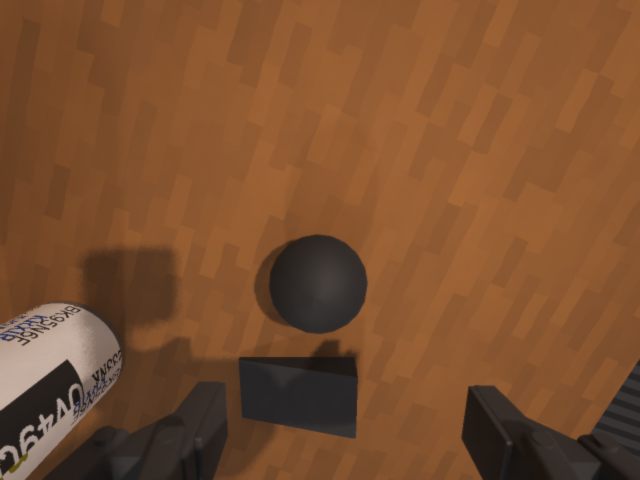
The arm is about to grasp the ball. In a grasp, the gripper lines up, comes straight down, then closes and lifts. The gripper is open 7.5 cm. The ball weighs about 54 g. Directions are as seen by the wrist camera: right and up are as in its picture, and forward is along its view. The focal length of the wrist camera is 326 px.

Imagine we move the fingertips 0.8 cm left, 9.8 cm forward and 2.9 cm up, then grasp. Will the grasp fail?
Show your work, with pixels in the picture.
Open fingertips: (259, 278) and (381, 280)
Their height above the table: 1.4 cm
Way in: clear.
The fingers overlap it by 4.2 cm from their tips.
Width at the pads: 5.5 cm
Once gripped, the pads press on it head-on.
Weight: about 54 g
Center of mass: (318, 283), 0.3 cm horizontally from the middle of where it's gripped
The pads can hold that.
Answer: No.
